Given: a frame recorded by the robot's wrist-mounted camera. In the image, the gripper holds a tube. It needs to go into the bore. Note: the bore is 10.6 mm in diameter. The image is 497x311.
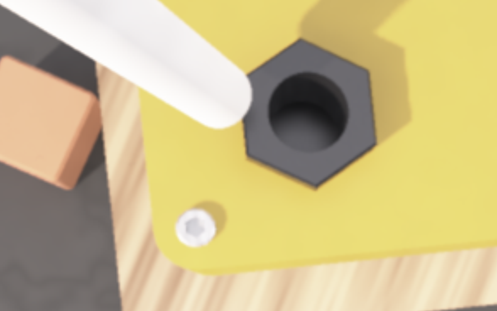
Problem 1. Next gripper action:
Tilt the tube's top 15 degrees to the right, pivoting on its tip. Shift the tube 11.1 mm to the right. Then slide it straight in.
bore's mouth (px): (308, 112)
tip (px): (219, 95)
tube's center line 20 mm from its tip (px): (162, 54)
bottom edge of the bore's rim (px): (308, 152)
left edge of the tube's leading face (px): (188, 96)
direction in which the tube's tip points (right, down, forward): [0.10, 0.04, 0.99]
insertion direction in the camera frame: [-0.16, 0.02, 0.99]
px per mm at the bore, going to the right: 7.7
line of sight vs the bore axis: 10 degrees
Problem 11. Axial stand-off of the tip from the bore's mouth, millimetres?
Unclear from nearly end-on: roughly 0 to 14 mm. A side view would help.
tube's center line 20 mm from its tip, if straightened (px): (211, 59)
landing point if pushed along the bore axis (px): (221, 106)
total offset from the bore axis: 11.1 mm
